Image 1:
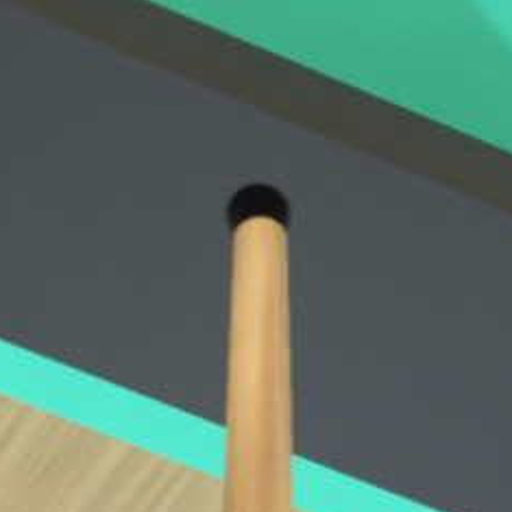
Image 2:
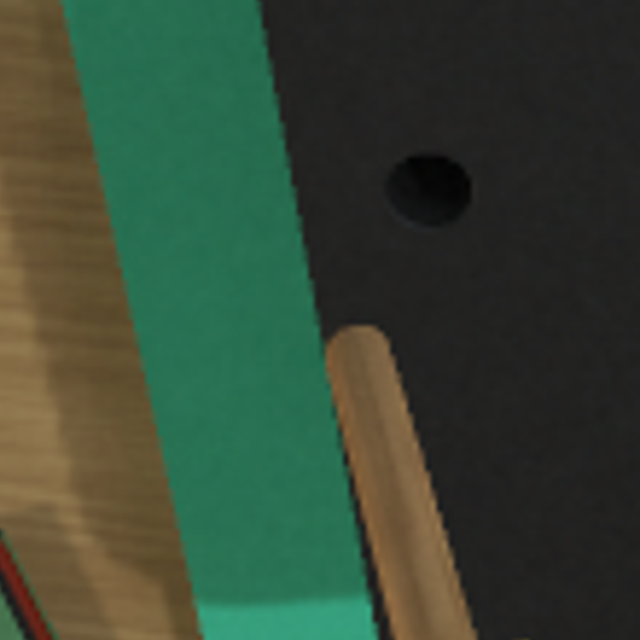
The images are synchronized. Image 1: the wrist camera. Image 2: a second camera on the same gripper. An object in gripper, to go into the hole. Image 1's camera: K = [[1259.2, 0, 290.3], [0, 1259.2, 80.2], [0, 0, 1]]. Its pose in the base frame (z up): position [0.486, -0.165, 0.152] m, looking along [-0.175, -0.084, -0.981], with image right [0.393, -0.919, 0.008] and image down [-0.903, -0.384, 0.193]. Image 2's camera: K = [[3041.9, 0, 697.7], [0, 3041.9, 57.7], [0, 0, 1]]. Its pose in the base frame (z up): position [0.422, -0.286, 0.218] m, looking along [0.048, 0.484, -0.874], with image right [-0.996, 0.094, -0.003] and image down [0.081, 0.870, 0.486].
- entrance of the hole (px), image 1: (257, 214)
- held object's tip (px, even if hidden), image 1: (260, 237)
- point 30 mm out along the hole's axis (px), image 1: (250, 338)
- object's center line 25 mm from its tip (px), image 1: (258, 456)
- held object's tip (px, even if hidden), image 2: (356, 351)
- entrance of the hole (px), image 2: (429, 192)
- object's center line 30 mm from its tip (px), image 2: (421, 588)
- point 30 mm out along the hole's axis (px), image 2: (390, 450)
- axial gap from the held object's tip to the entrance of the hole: 17.7 mm
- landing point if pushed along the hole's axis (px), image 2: (382, 207)
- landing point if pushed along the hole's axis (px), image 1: (263, 178)
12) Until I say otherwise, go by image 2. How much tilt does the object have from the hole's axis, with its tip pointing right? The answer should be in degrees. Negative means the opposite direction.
-11.3
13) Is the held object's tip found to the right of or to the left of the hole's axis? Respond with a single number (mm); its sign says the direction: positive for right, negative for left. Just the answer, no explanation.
-3.1
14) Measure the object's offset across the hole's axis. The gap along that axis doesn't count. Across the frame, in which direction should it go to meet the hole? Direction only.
right
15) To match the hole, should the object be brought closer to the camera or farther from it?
Closer
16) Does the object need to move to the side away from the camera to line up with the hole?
No
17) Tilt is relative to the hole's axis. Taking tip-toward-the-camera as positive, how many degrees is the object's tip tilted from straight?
-10.1 degrees
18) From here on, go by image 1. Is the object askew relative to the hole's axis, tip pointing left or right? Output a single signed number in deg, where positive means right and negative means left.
-1.4
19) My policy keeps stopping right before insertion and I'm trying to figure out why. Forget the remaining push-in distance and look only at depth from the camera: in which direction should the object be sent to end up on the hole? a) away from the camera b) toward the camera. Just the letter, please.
a
